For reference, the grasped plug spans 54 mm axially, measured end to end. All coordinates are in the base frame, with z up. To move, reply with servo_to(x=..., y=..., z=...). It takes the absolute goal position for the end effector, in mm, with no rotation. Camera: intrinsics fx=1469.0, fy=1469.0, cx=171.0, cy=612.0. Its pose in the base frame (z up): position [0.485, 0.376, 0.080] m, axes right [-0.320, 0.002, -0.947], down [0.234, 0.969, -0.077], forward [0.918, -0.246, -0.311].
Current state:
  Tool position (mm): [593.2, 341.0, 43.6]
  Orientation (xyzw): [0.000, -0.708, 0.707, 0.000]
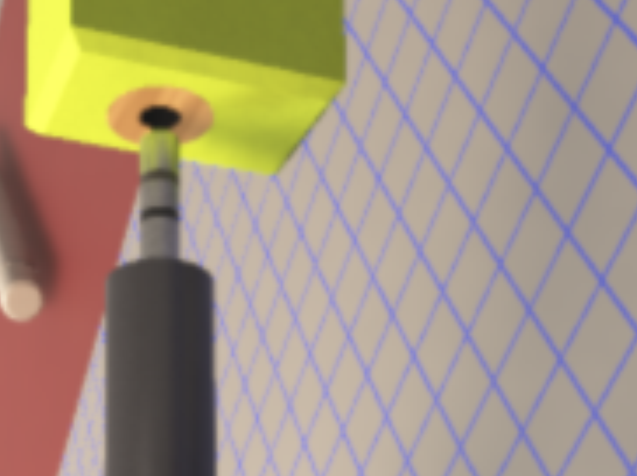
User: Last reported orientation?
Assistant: [0.000, -0.708, 0.707, 0.000]
